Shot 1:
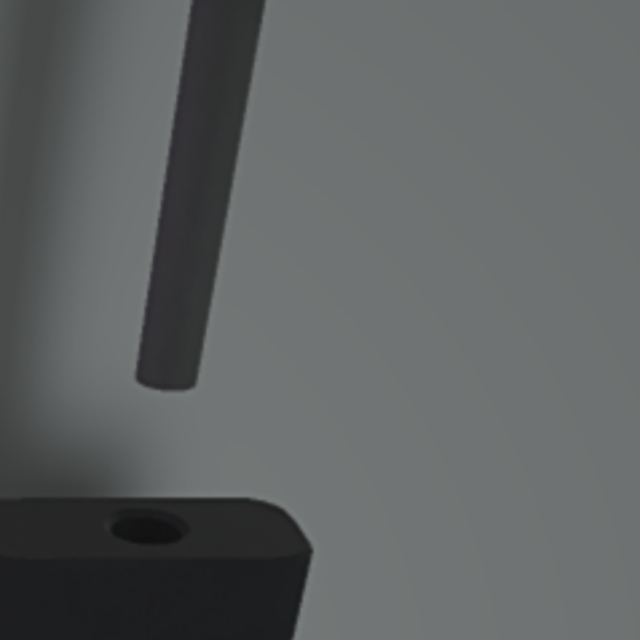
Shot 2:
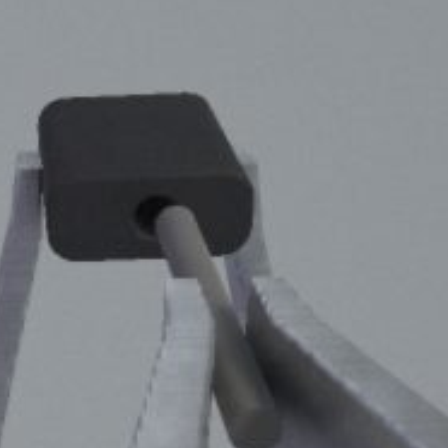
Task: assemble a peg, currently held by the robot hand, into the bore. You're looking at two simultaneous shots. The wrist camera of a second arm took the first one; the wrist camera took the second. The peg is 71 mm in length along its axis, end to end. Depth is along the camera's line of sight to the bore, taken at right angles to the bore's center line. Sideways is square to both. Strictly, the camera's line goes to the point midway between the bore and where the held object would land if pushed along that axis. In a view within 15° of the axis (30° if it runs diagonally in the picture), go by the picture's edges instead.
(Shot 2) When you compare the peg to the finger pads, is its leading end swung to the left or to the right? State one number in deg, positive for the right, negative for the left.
-1.3
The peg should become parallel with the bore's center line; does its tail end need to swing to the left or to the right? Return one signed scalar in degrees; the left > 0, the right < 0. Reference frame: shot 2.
1.0
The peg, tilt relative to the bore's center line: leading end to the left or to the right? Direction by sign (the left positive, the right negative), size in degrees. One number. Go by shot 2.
1.0
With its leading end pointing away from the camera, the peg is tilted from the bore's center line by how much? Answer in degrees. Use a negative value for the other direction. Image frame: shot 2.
-1.0
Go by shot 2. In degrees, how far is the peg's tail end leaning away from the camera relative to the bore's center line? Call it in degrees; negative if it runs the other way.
1.0
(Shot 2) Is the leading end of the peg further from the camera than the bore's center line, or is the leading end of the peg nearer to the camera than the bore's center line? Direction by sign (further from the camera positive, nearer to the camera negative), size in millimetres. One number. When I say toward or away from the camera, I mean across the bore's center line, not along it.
-5
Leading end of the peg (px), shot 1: [165, 380]
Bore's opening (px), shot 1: [146, 526]
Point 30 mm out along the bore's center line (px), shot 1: [179, 289]
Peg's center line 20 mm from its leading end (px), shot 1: [193, 212]
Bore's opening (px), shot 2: [156, 217]
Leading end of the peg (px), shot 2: [174, 224]
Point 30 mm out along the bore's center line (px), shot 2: [176, 280]
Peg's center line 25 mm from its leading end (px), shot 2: [197, 282]
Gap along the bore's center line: 17 mm
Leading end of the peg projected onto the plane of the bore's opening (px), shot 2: [163, 191]
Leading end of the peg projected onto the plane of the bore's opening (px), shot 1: [148, 506]
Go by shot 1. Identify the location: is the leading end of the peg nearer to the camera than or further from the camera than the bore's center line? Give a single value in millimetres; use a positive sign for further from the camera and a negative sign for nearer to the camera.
6
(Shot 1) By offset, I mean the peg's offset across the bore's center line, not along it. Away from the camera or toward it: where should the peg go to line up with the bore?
Toward it
